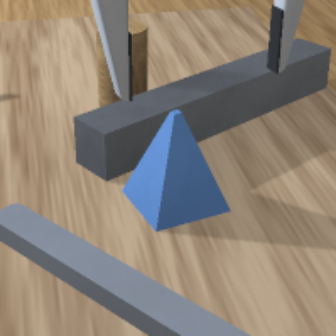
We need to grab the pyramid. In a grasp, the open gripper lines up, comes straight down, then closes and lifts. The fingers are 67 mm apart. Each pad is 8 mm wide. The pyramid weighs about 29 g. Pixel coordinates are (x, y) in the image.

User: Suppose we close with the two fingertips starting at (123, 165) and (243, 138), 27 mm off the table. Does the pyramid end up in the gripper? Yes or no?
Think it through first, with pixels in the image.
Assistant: Way in: clear.
The fingers overlap it by 23 mm from their tips.
Width at the pads: 21 mm
Once gripped, the pads press on it about 20° from head-on.
Weight: about 29 g
Center of mass: (175, 177), 0 mm horizontally from the middle of where it's gripped
The pads can hold that.
Answer: Yes
